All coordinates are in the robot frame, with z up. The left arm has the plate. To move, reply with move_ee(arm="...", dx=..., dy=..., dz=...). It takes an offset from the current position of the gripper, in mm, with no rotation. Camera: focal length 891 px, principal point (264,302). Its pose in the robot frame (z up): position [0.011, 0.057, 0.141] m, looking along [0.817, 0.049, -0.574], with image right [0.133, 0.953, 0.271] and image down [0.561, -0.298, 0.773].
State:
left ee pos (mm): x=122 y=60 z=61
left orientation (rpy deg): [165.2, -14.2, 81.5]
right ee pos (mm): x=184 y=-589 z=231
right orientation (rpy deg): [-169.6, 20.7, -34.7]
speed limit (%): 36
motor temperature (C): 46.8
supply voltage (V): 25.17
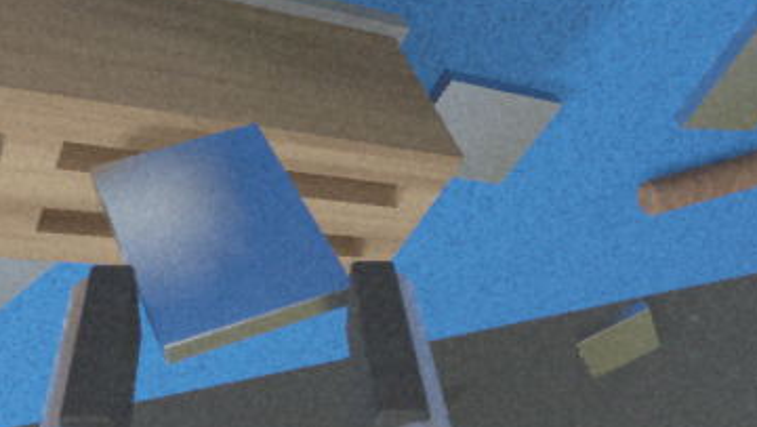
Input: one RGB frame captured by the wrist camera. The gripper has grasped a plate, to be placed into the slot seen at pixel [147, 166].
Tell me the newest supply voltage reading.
25.17 V
